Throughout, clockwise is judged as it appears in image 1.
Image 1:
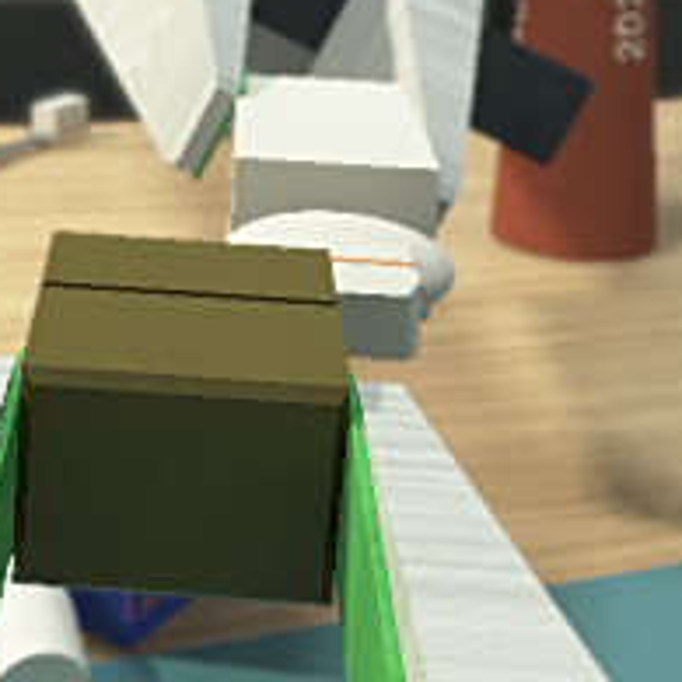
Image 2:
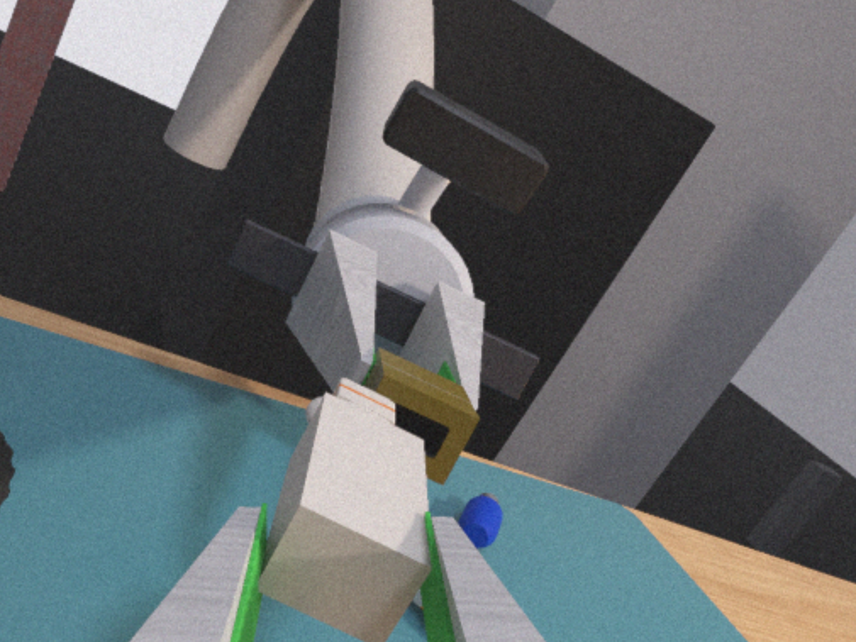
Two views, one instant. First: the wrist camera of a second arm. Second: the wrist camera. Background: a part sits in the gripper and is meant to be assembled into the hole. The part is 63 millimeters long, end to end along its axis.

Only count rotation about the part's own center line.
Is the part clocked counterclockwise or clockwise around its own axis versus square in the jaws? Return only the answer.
counterclockwise

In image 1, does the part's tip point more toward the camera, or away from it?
toward

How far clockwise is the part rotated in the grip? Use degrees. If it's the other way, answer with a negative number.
-24.0
